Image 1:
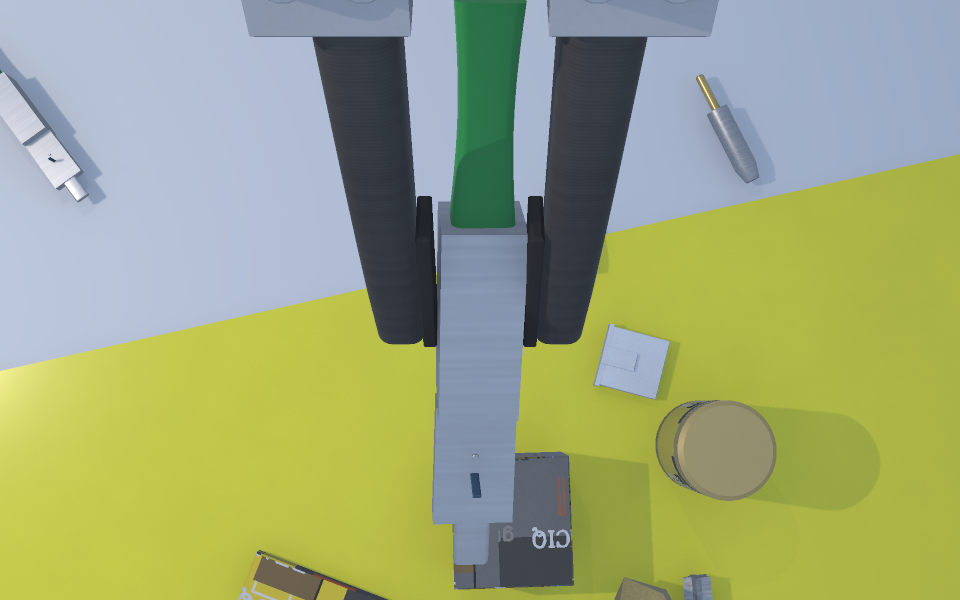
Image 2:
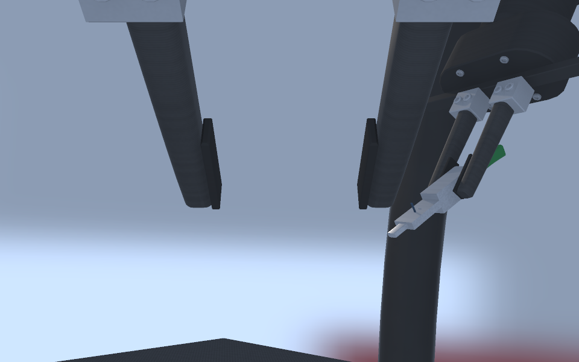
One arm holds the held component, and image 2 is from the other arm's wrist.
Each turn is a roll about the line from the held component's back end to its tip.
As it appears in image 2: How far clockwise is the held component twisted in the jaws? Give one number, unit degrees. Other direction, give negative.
4
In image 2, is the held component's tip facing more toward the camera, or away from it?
Toward
